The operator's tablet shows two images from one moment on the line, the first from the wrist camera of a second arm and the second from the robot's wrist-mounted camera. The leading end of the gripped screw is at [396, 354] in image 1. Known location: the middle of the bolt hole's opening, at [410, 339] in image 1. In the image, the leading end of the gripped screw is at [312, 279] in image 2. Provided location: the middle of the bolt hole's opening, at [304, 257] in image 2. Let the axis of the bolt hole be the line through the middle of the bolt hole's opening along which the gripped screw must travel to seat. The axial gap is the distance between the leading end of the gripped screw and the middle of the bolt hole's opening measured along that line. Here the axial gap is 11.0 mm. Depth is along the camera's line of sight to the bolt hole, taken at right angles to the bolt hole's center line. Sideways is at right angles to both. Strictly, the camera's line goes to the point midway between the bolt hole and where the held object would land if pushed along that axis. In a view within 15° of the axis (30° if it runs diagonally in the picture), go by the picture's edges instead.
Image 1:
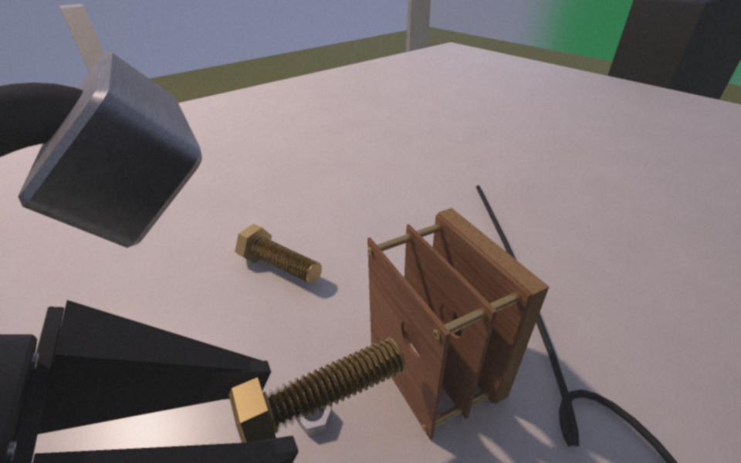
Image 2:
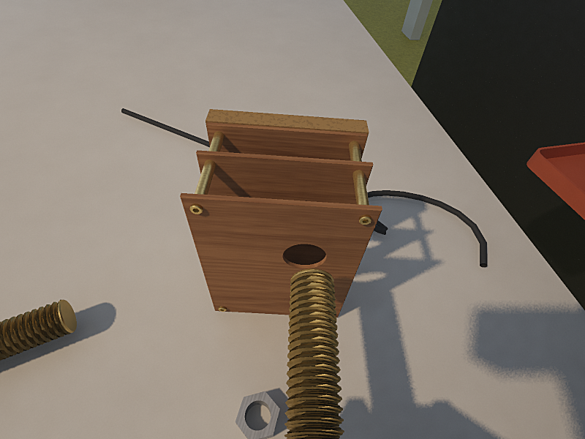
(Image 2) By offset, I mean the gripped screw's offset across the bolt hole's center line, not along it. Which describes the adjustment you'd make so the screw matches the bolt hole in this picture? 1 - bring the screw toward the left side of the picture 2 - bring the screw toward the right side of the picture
1
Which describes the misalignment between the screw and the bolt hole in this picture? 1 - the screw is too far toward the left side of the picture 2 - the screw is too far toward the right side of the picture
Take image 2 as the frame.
2
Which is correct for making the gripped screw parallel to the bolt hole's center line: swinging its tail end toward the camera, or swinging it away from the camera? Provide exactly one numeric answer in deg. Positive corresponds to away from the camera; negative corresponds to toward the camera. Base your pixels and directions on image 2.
1
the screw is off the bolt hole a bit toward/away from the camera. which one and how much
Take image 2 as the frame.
away, 1.8 mm
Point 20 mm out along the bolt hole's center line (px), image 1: [378, 354]
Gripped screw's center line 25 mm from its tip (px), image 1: [354, 373]
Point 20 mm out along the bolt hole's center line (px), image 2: [304, 295]
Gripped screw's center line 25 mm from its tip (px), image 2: [312, 334]
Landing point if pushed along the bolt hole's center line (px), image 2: [311, 259]
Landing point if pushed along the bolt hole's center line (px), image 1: [414, 346]
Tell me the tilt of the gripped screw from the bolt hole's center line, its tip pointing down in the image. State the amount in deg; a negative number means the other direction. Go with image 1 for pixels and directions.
1
